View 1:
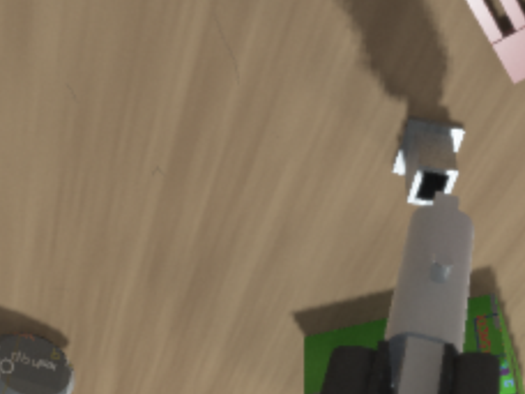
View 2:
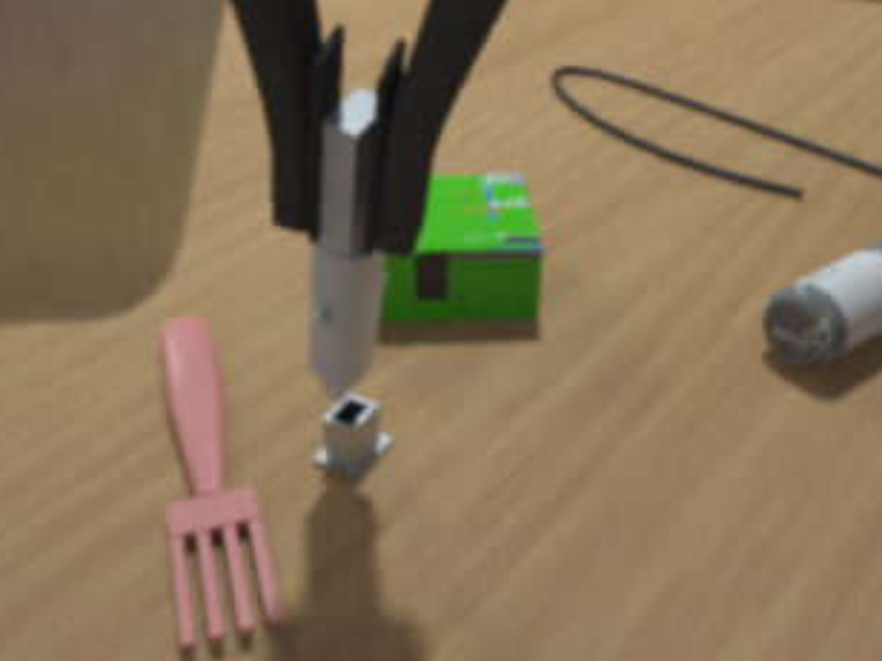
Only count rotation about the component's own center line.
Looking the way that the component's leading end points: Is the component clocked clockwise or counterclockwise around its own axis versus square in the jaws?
clockwise
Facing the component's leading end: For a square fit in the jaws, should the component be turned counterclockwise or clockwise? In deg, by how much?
clockwise, 15°
